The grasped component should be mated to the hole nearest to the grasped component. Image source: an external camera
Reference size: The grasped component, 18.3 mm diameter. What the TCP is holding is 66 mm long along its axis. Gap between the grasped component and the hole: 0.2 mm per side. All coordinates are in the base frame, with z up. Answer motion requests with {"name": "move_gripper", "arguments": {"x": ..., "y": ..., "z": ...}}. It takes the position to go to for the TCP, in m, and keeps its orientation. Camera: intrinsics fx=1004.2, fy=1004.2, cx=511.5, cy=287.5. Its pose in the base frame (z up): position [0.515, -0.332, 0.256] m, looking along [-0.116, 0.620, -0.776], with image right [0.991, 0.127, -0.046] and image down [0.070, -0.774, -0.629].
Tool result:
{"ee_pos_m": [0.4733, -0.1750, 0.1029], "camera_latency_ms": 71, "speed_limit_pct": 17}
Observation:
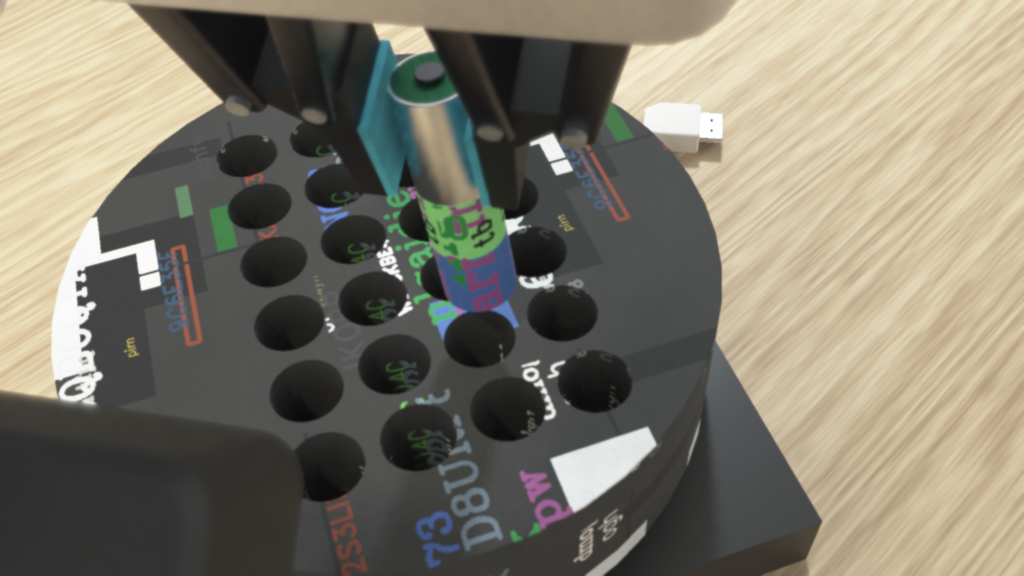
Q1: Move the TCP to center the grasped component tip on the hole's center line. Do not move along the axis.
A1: {"name": "move_gripper", "arguments": {"x": 0.4728, "y": -0.1808, "z": 0.1029}}
